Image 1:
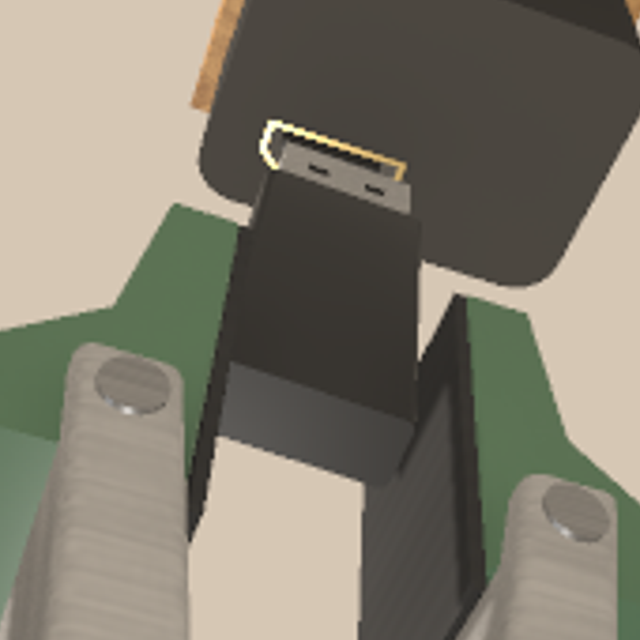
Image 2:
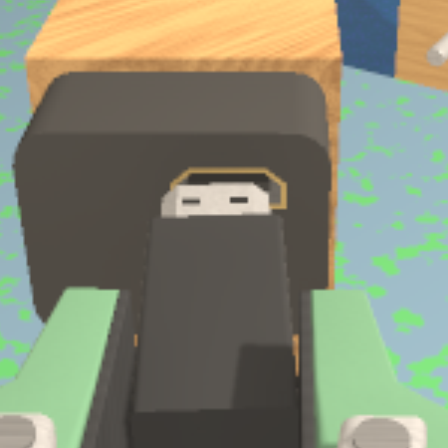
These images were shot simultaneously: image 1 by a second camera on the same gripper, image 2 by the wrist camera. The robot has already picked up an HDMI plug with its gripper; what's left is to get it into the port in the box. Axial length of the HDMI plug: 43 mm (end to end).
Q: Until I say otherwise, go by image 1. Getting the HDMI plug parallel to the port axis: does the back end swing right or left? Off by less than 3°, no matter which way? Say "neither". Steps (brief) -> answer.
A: Leading end at [342, 180]
30 mm back along its center line: [317, 334]
If it were straight, that would be at [329, 358]
The difference has a component of 13.6 px left
At about 11.49 px/mm, that's 13.6 / 11.49 = 1.2 mm
Its back end leans asin(1.2 / 30) = 2° that way, so its leading end points right
Final answer: neither
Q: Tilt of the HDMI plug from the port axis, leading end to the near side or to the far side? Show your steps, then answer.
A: Leading end at [342, 180]
30 mm back along its center line: [317, 334]
If it were straight, that would be at [329, 358]
The difference has a component of 21.8 px to the near side
At about 9.02 px/mm, that's 21.8 / 9.02 = 2.4 mm
Its back end leans asin(2.4 / 30) = 5° that way, so its leading end points to the far side
Final answer: far side
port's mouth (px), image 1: [329, 164]
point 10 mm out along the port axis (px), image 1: [325, 214]
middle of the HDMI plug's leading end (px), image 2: [215, 197]
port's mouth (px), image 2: [228, 189]
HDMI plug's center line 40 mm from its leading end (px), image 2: [216, 414]
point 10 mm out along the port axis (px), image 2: [224, 227]
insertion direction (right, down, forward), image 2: [0.02, -0.52, 0.85]
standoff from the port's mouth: 2.3 mm
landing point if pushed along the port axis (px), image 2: [216, 189]
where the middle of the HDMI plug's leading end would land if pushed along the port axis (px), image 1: [343, 169]
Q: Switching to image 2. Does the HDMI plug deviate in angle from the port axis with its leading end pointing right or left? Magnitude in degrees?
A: left, 4°
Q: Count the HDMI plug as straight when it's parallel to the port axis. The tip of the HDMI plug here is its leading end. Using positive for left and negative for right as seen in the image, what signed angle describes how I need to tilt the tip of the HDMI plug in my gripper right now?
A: -4°
